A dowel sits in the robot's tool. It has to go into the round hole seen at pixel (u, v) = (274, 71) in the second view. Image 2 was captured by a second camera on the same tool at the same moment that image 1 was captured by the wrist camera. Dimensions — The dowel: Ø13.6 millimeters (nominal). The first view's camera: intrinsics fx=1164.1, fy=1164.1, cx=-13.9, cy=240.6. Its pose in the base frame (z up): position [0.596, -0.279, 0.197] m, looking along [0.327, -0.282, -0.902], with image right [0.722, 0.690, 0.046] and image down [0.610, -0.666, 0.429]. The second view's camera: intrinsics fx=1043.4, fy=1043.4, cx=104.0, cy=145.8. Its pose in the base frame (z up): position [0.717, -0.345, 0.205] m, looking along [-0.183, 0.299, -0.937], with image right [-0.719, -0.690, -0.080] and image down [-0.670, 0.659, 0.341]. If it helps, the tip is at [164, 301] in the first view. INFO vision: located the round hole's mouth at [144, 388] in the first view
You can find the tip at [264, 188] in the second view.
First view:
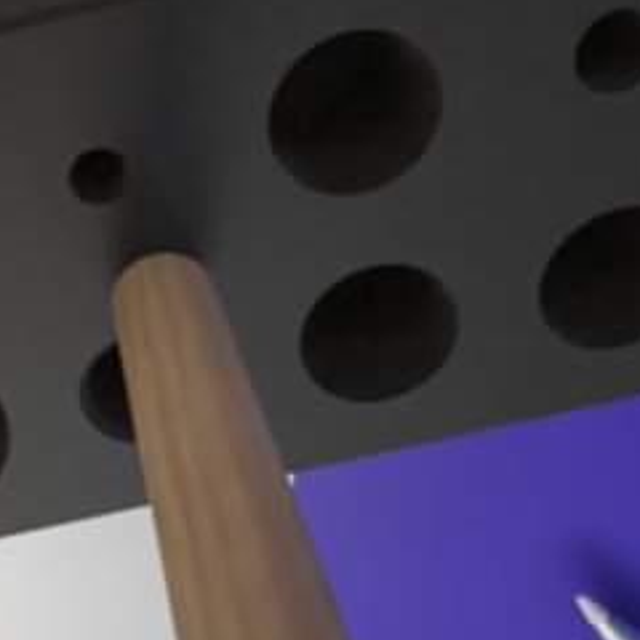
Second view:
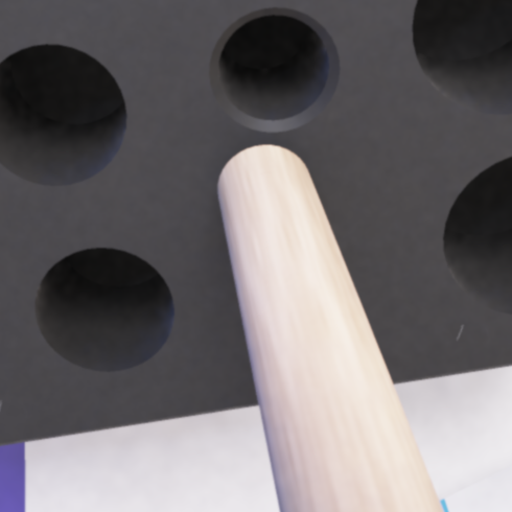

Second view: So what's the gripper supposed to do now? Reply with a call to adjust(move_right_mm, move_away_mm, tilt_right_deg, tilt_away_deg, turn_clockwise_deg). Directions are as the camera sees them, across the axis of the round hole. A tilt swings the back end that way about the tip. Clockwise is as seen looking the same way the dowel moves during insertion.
adjust(4.8, -15.8, -3, -4, 0)
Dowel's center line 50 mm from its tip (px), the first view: [230, 536]
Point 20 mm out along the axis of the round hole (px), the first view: [171, 475]
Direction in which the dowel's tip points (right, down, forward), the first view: [0.02, -0.39, 0.92]
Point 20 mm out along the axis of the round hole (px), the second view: [285, 114]
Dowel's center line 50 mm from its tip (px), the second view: [324, 395]
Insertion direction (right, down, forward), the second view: [0.08, -0.34, 0.94]
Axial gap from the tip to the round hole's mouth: 4.5 mm
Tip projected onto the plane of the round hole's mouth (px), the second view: [262, 176]
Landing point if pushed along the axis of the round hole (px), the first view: [157, 285]
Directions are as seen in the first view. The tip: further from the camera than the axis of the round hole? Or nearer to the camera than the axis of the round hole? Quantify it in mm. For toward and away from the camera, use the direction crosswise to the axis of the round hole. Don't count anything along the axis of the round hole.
Nearer, 15.3 mm
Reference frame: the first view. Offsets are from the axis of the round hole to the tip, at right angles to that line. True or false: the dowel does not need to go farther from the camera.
False
